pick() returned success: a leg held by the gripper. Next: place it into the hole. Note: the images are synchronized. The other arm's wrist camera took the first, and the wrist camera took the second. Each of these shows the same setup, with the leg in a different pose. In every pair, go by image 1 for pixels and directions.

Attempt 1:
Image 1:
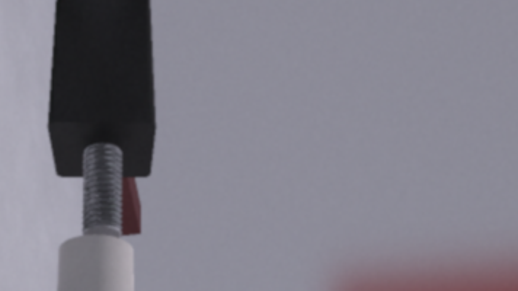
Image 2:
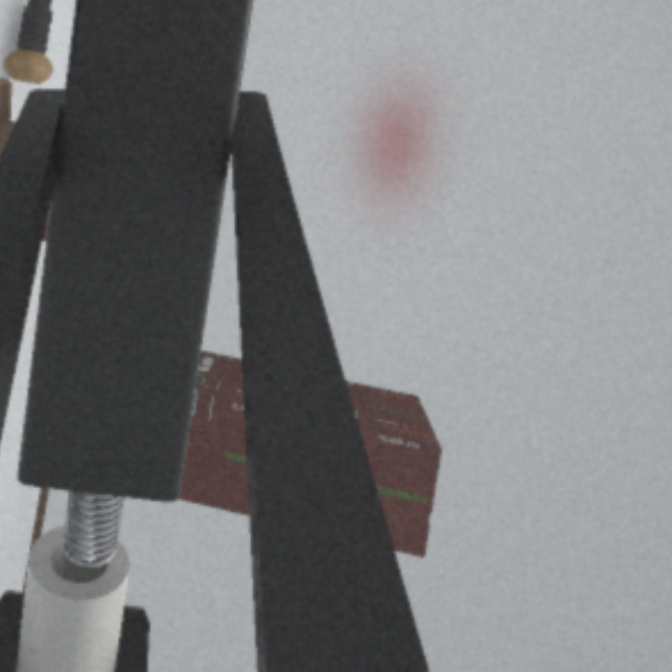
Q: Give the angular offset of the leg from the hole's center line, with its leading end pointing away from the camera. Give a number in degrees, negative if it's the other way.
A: 3
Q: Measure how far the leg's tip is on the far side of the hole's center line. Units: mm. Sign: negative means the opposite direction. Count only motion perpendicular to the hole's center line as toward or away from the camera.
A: -1.0
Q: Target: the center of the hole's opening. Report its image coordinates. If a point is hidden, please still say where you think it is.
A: (95, 251)
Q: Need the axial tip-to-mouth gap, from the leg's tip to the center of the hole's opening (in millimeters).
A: 4.0

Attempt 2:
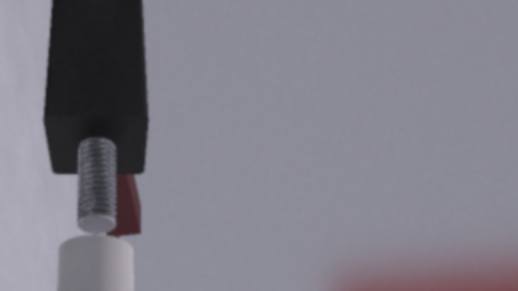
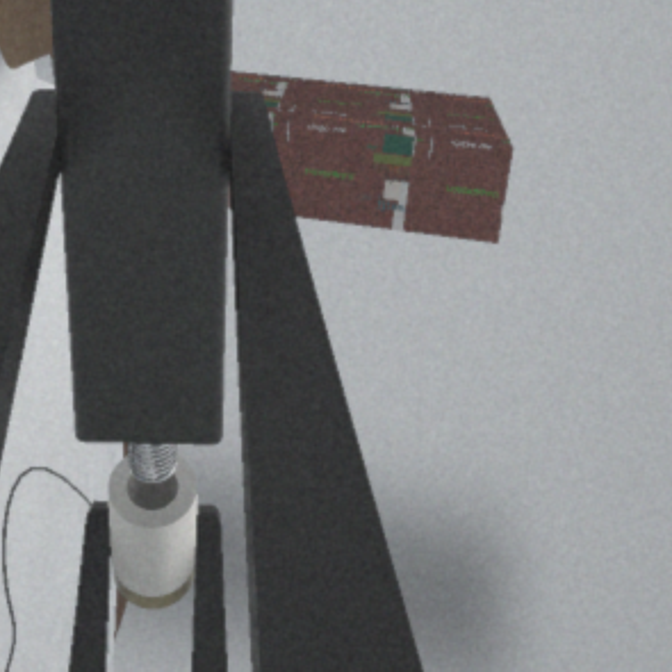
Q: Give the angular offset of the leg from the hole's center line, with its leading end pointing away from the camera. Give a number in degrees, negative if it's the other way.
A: 0
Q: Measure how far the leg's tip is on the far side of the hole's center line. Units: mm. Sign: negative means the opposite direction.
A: 0.3
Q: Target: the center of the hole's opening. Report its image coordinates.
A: (95, 251)
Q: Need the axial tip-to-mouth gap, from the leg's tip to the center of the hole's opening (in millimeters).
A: 7.3
